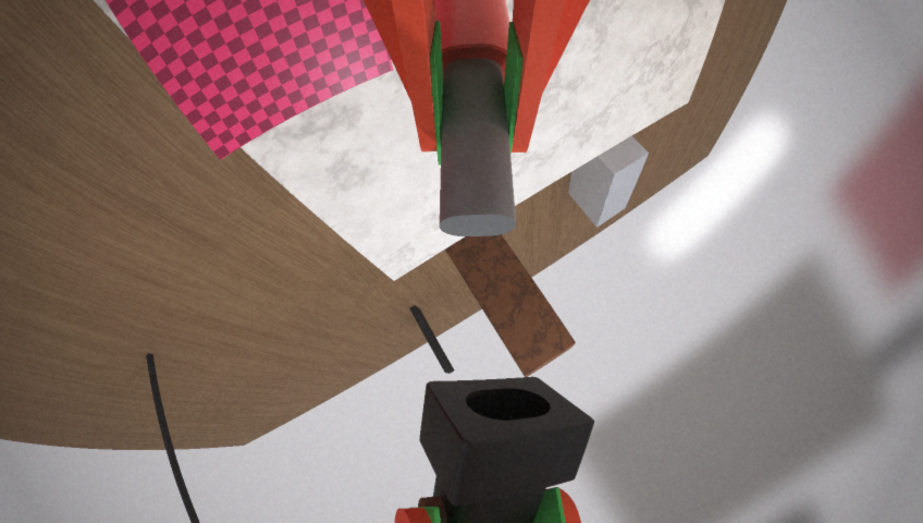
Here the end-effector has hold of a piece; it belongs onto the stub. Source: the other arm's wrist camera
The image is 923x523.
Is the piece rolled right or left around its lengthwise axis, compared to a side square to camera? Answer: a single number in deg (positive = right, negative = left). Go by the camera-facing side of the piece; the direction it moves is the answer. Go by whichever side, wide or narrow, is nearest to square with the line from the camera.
34
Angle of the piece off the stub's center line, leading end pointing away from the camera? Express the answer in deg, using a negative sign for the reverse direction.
-23
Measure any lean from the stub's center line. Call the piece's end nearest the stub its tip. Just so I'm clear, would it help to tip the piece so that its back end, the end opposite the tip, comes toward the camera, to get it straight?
Yes
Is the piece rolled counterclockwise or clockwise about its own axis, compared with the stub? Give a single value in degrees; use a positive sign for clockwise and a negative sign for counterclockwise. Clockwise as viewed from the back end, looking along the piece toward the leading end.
28
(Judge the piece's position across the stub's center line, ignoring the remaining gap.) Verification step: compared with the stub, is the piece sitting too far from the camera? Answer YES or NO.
YES
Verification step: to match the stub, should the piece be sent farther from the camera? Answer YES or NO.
NO
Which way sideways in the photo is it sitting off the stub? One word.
right
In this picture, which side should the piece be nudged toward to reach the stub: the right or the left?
It should be nudged toward the left.
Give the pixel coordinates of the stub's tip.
x=477, y=226
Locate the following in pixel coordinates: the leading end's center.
x=508, y=402
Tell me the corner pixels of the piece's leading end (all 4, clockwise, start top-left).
x=424, y=380, x=536, y=375, x=598, y=421, x=464, y=443
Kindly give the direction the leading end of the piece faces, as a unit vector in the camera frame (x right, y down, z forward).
[0.14, -0.98, -0.11]
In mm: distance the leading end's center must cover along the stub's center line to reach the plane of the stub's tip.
32 mm
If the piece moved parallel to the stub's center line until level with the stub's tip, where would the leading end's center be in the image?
x=503, y=228
